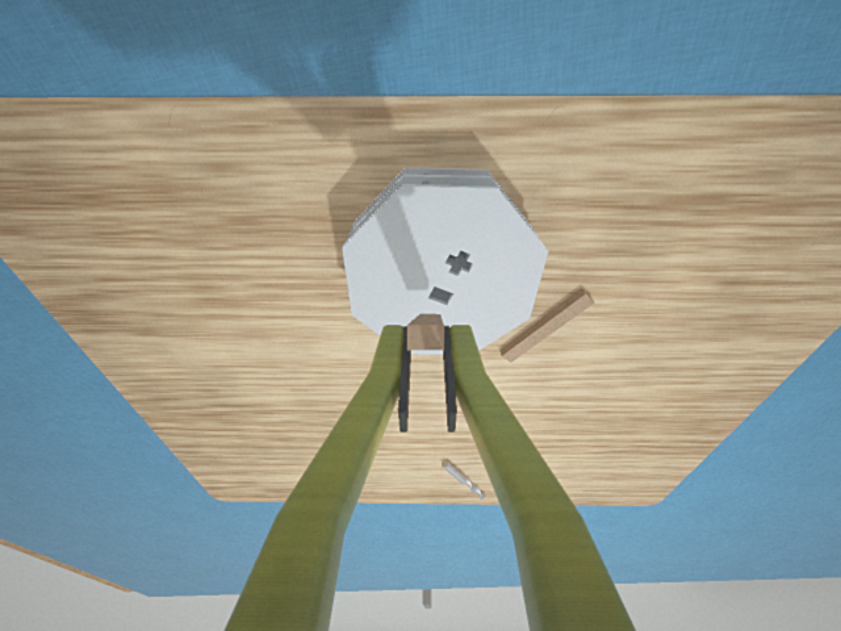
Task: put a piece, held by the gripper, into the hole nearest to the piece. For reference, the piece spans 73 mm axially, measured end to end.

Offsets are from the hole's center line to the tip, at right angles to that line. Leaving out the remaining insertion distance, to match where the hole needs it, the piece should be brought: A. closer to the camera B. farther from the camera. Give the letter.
A
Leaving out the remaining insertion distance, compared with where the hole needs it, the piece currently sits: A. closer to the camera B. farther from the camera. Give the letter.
B
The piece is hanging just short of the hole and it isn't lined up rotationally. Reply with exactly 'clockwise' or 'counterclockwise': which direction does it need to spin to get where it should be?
clockwise
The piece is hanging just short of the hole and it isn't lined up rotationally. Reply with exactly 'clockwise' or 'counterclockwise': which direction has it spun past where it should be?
counterclockwise
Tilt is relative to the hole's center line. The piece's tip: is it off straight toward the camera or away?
Away, by 35°.
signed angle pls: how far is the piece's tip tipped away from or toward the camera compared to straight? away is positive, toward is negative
+35°
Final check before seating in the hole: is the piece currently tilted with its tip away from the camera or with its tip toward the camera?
It is tilted with its tip 35° away from the camera.
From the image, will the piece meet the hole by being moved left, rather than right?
No
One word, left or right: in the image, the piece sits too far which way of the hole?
left
